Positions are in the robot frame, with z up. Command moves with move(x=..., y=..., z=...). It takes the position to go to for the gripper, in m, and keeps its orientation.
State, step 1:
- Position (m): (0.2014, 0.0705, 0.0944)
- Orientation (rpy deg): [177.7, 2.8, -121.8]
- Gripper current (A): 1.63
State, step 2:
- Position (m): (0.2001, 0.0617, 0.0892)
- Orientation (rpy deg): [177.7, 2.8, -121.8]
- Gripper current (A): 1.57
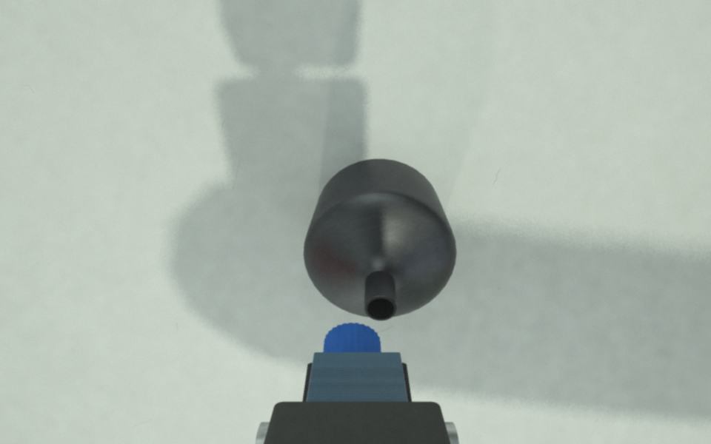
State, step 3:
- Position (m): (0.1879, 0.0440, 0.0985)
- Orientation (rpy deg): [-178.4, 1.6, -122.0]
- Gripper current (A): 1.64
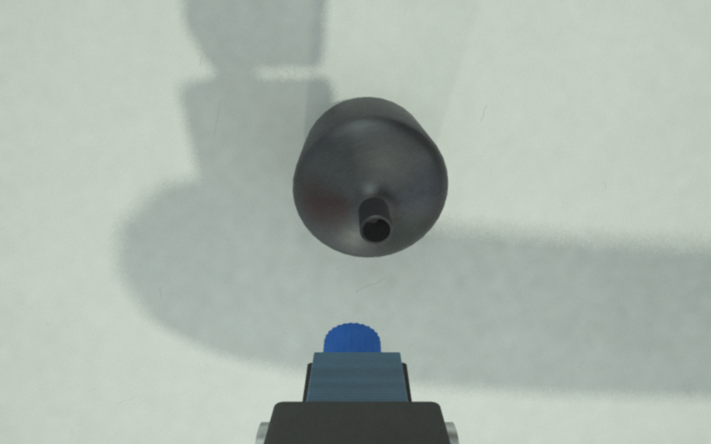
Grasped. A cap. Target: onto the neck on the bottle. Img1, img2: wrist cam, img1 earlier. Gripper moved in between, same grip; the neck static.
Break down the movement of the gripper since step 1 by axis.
(-0.0135, -0.0265, 0.0041)

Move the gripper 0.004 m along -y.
move(x=0.1879, y=0.0400, z=0.0985)
